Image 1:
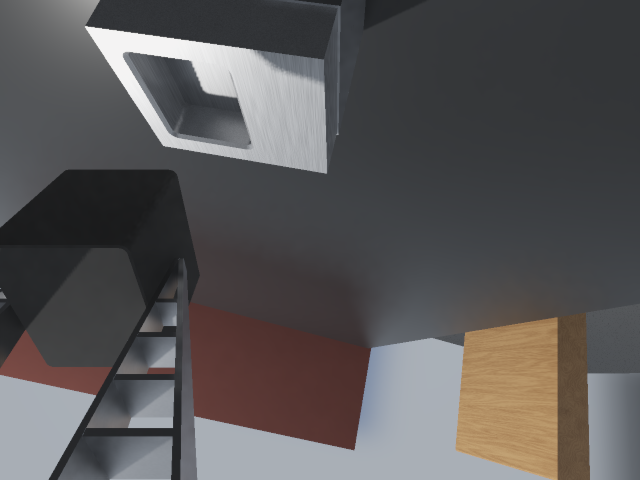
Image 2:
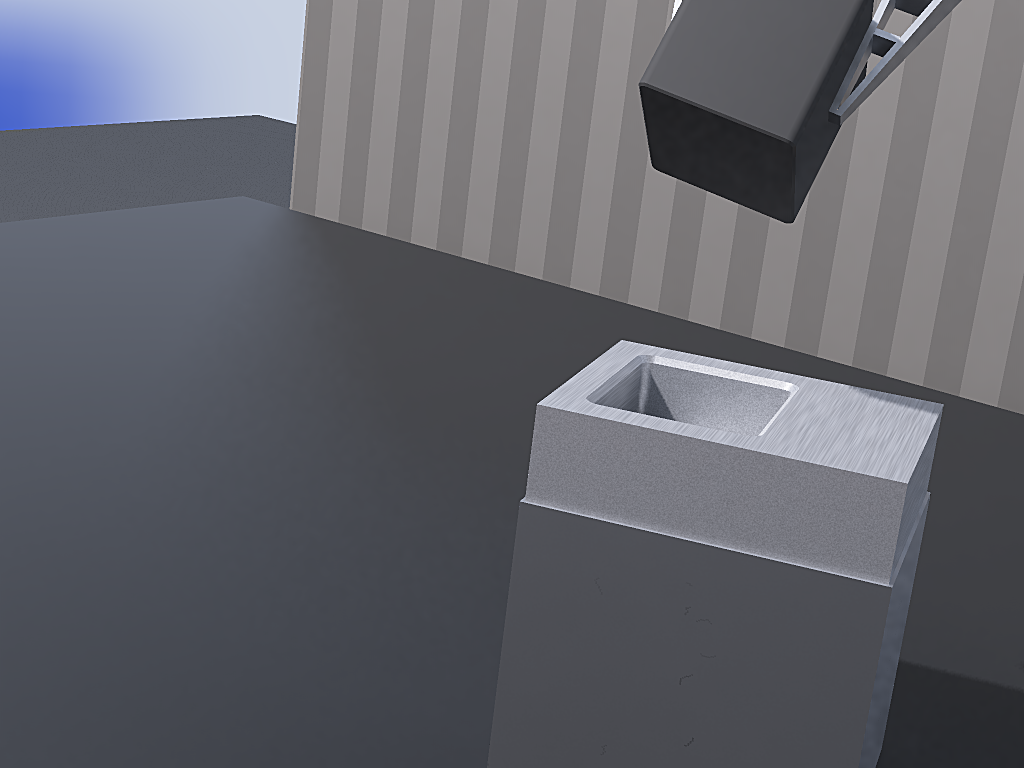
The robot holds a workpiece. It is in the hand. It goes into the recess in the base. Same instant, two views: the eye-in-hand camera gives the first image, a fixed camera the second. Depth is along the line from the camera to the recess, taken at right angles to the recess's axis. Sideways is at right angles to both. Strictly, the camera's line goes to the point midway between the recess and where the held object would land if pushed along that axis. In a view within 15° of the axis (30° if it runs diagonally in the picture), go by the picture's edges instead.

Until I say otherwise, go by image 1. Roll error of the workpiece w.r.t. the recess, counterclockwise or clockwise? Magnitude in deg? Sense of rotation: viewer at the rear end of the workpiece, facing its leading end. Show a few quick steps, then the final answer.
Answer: Across its leading end, its midline runs from (87,228) to (188,228)
Matched to the recess, that would run from (86,227) to (188,229)
So it's rolled about 2° counterclockwise
Answer: Counterclockwise, 2°
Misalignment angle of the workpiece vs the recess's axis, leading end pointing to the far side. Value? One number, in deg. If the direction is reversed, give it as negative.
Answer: 34
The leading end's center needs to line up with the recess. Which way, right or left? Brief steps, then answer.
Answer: Leading end at (137,228), recess at (195,106)
Gap along the axis ≈ 63.0 mm
Pushed straight in, it lands at (188,106)
Its miss has a component of 6.8 px left
Scale that way ≈ 2.35 px/mm
Offset = 6.8 / 2.35 = 2.9 mm
Answer: Right
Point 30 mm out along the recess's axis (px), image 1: (173,161)
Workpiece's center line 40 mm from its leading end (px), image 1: (93,297)
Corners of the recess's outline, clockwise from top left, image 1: (124,54), (225,68), (251,148), (172,135)
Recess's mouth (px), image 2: (696,392)
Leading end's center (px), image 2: (718,157)
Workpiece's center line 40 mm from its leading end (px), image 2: (783,28)
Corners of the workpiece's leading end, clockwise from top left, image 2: (639,83), (792,144), (790,225), (652,168)
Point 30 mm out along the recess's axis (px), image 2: (712,283)
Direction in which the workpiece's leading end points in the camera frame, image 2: [-0.45, 0.87, -0.20]
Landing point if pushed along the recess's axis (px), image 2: (683,390)
